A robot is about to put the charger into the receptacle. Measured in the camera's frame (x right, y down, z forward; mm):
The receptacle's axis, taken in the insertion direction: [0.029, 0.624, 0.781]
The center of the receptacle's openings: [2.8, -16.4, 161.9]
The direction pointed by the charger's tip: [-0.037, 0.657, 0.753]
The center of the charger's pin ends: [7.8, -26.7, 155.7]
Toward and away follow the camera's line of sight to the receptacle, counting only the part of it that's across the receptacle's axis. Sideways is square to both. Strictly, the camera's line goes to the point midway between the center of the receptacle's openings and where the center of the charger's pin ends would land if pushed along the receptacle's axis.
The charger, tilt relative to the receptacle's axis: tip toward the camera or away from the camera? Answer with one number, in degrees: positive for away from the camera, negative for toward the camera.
-3
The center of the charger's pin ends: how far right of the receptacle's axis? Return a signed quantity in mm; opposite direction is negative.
5.2
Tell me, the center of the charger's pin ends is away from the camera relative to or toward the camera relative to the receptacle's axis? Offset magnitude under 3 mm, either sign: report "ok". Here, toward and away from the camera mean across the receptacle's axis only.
away
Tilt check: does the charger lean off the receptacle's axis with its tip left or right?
left
